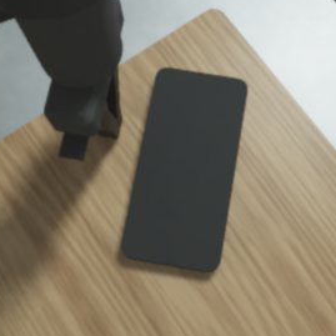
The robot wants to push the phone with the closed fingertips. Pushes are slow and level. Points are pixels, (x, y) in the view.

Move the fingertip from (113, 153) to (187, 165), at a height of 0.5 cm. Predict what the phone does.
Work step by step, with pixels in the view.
In the view, it goes mostly right.
The center of mass is at (186, 166).
The push's line passes through the center of mass.
Pushing right, through the center of mass, slides it with almost no turn.
Answer: It slides along with almost no turn.
